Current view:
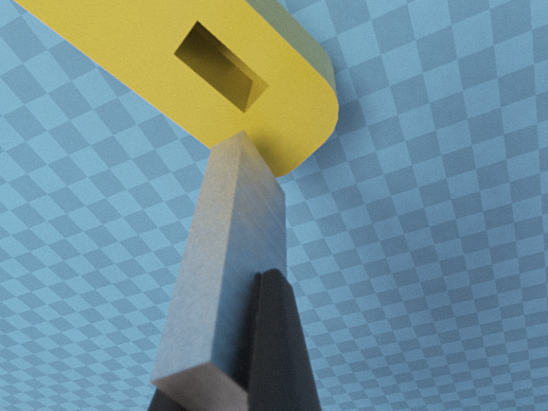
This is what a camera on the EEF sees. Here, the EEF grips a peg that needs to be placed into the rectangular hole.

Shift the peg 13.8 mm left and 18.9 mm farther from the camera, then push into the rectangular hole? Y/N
No. That move goes the wrong way. Swing the peg's back end 2° left and 2° farther from the camera, pivoting on its tip. Turn it 19° counterclockwise, as seen from its back end. Move the peg 13.8 mm left and 18.9 mm closer to the camera. Then slide it straight in.
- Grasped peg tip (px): (250, 171)
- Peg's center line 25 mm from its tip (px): (244, 229)
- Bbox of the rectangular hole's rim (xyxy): [173, 19, 269, 113]
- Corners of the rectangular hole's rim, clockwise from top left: (197, 19), (269, 85), (244, 113), (173, 54)
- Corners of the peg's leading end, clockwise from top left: (211, 146), (244, 129), (285, 193), (255, 207)
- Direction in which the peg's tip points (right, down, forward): [-0.02, -0.64, 0.77]
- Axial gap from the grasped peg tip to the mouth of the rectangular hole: 10.7 mm
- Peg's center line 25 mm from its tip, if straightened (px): (238, 232)
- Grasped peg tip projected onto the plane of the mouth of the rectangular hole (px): (254, 150)
